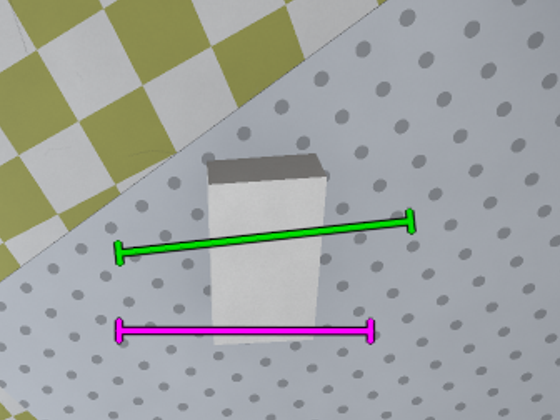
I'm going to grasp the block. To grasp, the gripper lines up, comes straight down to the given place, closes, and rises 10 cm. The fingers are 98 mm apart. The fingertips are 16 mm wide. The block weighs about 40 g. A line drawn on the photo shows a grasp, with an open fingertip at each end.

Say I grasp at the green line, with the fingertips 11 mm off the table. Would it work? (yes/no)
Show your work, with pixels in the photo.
Open fingertips: [118, 253] and [410, 221]
Way in: clear.
The fingers overlap it by 10 mm from their tips.
Width at the pads: 36 mm
Once gripped, the pads press on it head-on.
Weight: about 40 g
Center of mass: [262, 254], 7 mm horizontally from the middle of where it's gripped
The pads can hold that.
Answer: yes
